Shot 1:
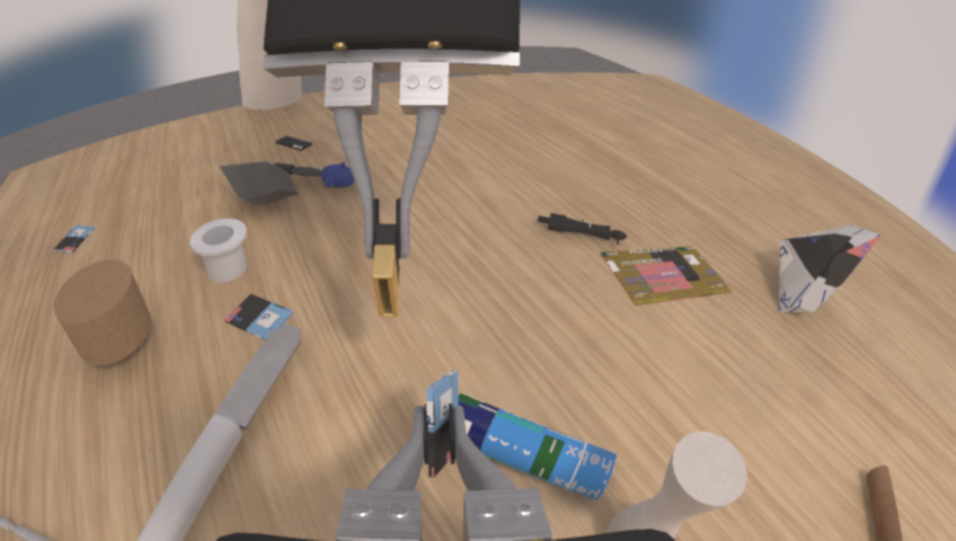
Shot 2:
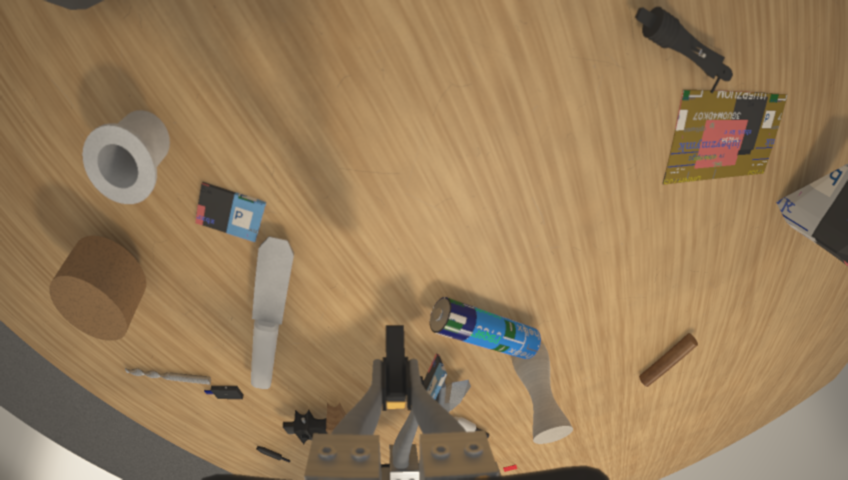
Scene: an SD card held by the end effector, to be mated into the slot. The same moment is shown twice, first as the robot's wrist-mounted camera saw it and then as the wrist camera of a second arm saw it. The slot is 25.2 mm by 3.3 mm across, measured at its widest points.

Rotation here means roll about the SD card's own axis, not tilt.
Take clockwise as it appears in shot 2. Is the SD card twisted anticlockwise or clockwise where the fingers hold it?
clockwise
